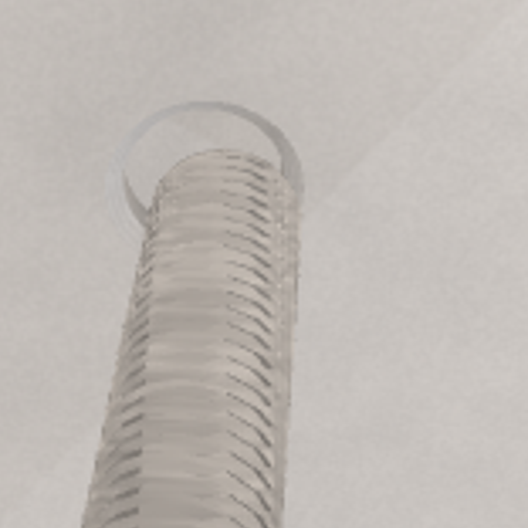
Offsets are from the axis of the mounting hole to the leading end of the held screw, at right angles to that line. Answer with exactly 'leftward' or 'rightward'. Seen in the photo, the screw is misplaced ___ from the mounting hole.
rightward
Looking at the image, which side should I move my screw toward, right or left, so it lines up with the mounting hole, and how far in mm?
Left, 2.1 mm
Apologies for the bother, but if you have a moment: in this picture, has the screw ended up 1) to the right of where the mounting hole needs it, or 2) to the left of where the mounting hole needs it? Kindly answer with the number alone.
1
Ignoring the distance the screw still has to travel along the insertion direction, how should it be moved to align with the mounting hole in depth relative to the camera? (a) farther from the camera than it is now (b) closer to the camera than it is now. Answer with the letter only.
a
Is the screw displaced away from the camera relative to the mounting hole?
No
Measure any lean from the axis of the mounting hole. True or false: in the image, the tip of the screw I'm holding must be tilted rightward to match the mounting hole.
False
